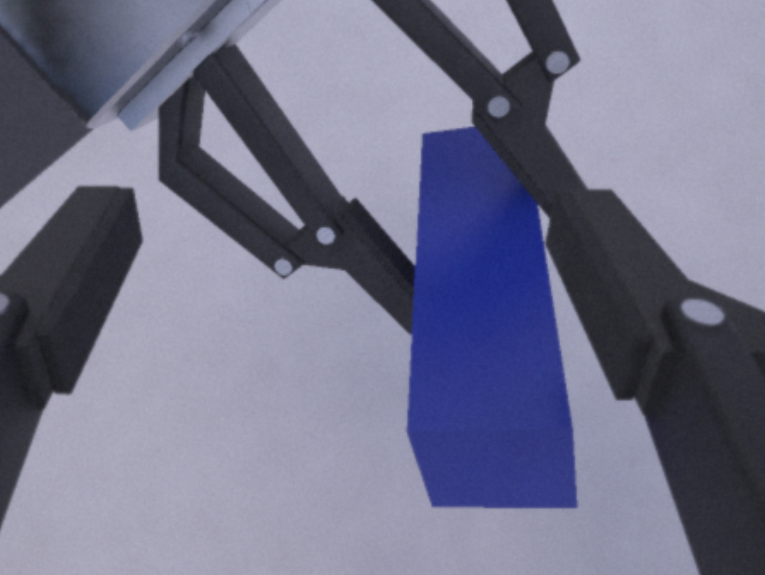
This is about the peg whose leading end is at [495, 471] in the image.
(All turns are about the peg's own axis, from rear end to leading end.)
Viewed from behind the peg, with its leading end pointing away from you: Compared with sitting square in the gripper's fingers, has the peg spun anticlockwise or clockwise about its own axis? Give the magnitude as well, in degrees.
28.7 degrees anticlockwise
